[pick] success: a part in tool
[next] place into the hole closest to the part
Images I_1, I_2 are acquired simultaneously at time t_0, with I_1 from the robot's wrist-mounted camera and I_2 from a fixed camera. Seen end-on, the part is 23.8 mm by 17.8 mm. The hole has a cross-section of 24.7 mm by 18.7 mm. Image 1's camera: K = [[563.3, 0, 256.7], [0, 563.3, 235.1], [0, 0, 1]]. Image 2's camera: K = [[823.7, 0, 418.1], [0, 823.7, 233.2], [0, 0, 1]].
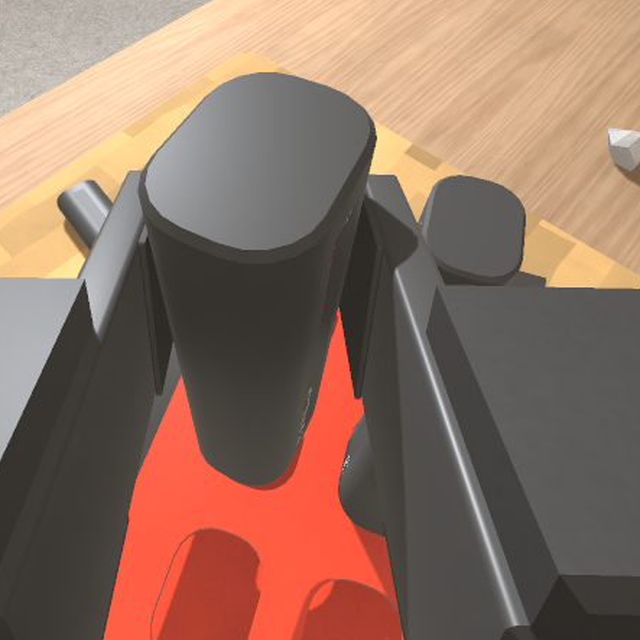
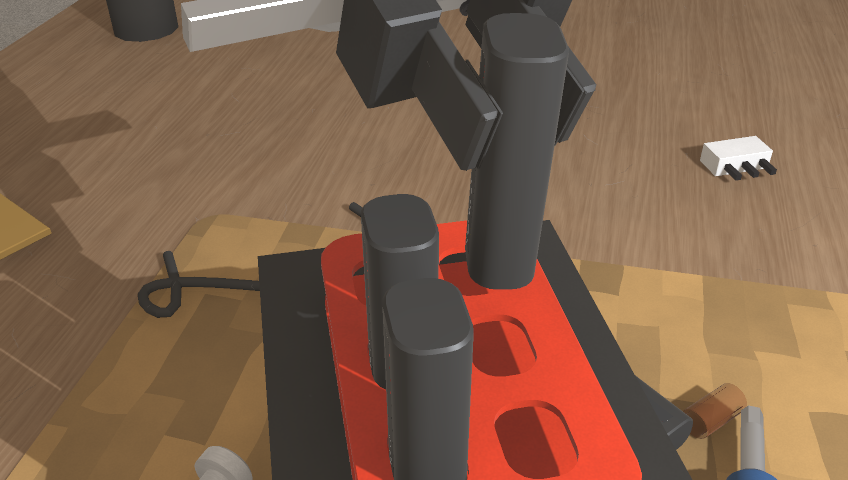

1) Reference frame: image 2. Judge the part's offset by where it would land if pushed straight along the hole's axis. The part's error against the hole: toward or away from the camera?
Away
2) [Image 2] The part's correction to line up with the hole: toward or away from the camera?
Toward
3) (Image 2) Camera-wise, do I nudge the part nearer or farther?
nearer
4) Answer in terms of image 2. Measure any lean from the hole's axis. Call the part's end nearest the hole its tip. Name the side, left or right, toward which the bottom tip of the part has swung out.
left
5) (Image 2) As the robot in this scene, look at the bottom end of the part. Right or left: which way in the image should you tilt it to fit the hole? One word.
right
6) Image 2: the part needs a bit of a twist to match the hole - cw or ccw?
ccw
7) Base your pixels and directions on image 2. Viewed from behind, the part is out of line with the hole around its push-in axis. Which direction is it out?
Clockwise
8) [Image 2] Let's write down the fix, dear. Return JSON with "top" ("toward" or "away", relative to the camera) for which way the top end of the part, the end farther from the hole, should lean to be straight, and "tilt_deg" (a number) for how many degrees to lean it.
{"top": "away", "tilt_deg": 2}
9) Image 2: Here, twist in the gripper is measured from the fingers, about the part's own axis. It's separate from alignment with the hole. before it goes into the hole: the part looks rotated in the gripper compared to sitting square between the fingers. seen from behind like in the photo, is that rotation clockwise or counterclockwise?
clockwise
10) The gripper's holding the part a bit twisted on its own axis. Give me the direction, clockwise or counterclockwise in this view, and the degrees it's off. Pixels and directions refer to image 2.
Clockwise, 26°
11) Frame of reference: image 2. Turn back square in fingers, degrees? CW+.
-26°
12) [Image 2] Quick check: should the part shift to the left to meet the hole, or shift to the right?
It should shift to the right.
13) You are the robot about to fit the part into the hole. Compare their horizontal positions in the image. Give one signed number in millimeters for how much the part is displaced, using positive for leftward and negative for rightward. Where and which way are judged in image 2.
+1.7 mm
